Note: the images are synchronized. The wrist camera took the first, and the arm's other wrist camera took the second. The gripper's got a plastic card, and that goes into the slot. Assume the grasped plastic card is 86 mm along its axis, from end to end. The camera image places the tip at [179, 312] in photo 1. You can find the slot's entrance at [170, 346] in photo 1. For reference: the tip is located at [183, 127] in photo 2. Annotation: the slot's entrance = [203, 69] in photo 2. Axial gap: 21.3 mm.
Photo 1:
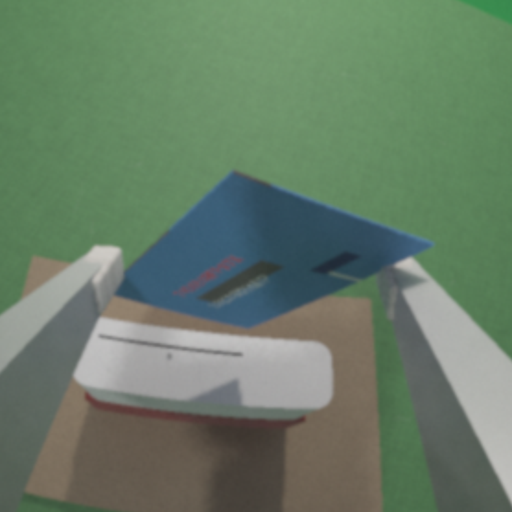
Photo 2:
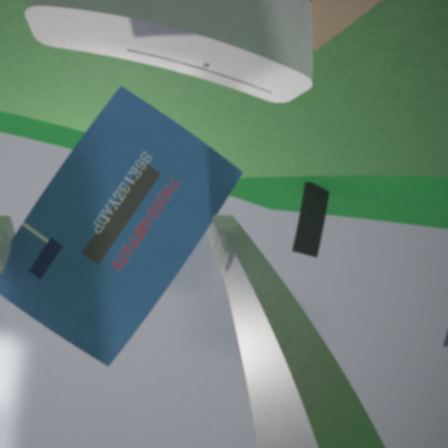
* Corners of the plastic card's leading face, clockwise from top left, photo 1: [107, 291], [244, 326], [244, 328], [106, 294]
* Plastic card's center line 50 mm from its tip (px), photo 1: [256, 268]
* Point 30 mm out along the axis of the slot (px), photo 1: [171, 324]
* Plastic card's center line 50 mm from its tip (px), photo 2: [102, 244]
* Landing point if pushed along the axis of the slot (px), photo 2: [193, 76]
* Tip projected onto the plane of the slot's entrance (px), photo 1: [177, 329]

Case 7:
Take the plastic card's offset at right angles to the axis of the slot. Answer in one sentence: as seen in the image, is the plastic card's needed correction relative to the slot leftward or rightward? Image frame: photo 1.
Its needed correction is leftward.

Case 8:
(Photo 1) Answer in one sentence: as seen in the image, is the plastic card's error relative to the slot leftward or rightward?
Its error is rightward.

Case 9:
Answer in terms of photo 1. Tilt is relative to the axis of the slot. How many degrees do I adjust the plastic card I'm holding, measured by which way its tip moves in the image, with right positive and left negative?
22°

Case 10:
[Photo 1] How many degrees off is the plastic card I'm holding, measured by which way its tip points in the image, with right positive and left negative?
-22°

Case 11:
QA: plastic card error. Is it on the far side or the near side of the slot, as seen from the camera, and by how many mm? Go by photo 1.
Far side, 7.3 mm

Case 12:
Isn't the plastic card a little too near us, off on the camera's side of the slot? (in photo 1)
No

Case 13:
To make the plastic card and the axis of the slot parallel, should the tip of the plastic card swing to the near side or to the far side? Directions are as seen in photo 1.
Near side

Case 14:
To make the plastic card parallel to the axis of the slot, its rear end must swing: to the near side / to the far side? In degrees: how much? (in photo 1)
Far side, 2°

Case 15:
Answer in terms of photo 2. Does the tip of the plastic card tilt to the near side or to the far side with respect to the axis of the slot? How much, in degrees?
Far side, 5°

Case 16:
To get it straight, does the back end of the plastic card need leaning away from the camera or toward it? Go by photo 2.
Away from the camera
